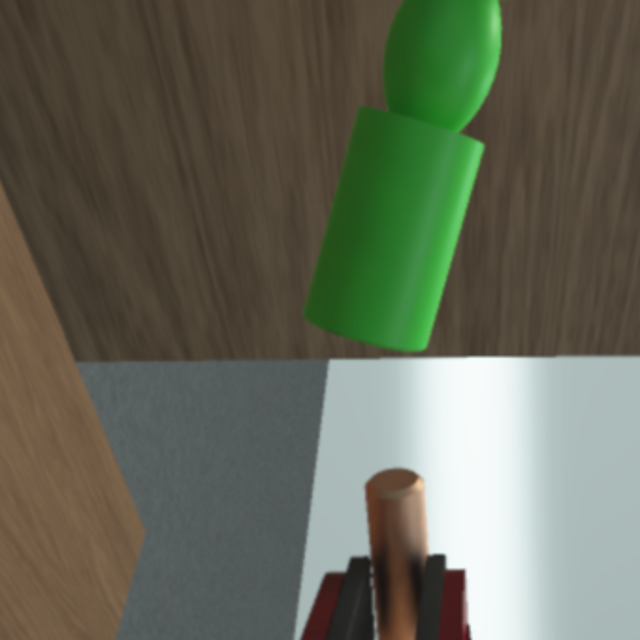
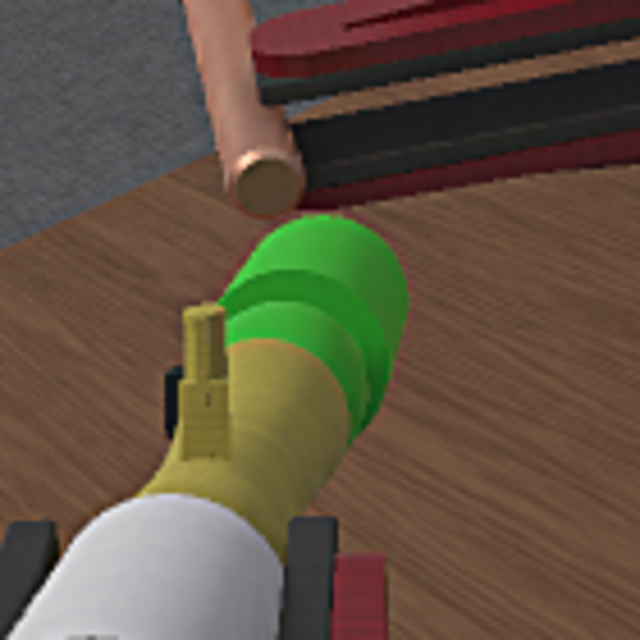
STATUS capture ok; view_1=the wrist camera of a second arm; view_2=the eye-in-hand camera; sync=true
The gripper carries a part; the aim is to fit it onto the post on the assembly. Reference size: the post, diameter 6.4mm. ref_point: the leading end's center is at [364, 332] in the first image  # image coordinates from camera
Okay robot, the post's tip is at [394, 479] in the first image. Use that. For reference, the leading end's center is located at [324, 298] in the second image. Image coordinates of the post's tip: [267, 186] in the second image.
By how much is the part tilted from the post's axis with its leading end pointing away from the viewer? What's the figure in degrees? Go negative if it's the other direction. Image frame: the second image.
19
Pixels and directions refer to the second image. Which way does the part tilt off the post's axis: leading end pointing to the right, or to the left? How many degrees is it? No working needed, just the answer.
9° right
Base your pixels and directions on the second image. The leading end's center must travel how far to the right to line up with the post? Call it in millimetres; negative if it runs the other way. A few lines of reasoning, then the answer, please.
Leading end at [324, 298], post at [267, 186]
Gap along the axis ≈ 17.1 mm
Pushed straight on, it lands at [294, 199]
Its miss has a component of 22.6 px to the right
Scale that way ≈ 12.43 px/mm
Offset = 22.6 / 12.43 = 1.8 mm
Answer: -1.8
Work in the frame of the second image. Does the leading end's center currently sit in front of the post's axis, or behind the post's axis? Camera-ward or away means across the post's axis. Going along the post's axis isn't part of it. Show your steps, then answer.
The second image: leading end at [324, 298], post at [267, 186]
The first image: leading end at [364, 332], post at [394, 479]
Let g be the gap along the axis, d the offset away from the second image's camera, and s the offset to the right in the second image
s ≈ 1.8 mm
In the second image it looks 9.0 mm out along the axis: 0.43 g + 0.9 d - 0.01 s = 9.0
In the first image it looks 14.3 mm out along the axis: 0.89 g + 0.02 d - 0.46 s = 14.3
Solving: g = 17.0 mm, d = 1.9 mm
Answer: behind
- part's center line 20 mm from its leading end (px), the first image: [419, 133]
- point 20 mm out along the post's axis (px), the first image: [380, 297]
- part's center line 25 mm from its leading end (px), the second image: [284, 381]
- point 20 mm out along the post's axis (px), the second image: [300, 304]
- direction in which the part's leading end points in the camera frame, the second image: [0.08, -0.05, 1.00]
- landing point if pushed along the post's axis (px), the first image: [377, 488]
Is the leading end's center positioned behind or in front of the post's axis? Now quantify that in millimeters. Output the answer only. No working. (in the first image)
1.7 mm in front
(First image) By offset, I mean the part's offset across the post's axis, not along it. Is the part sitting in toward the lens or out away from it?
in
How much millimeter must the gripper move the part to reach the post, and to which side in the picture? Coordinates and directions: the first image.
1.9 mm to the right
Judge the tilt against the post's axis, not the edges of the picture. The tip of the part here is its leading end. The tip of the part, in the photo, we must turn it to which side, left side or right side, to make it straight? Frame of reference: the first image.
right
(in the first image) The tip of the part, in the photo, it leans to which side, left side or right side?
left
